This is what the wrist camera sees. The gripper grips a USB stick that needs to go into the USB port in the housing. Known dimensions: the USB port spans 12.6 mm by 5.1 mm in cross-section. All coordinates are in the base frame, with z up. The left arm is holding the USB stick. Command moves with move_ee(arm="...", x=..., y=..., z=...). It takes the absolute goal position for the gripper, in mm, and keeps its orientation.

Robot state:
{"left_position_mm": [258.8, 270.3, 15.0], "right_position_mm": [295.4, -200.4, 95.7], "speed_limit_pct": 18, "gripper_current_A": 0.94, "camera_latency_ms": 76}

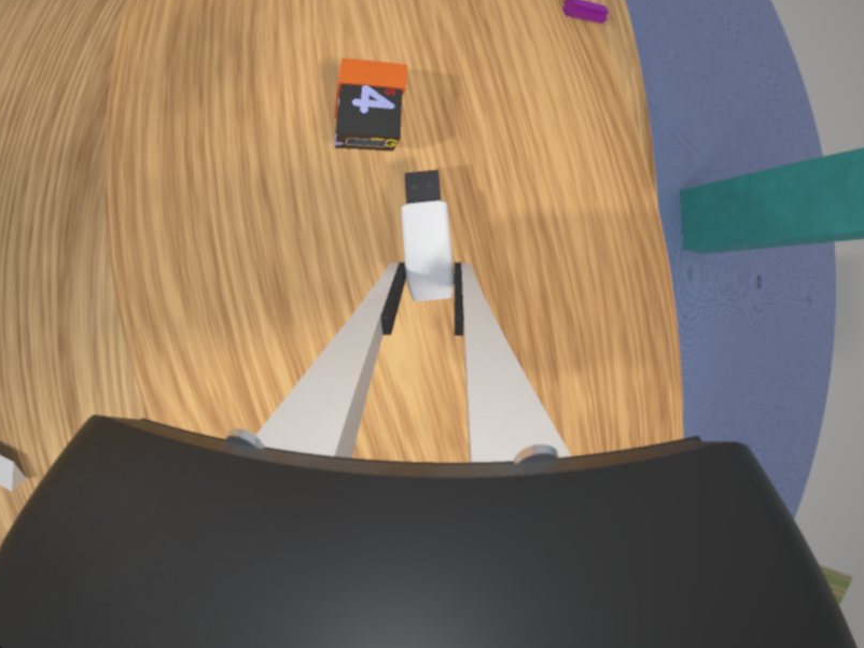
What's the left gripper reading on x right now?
258.8
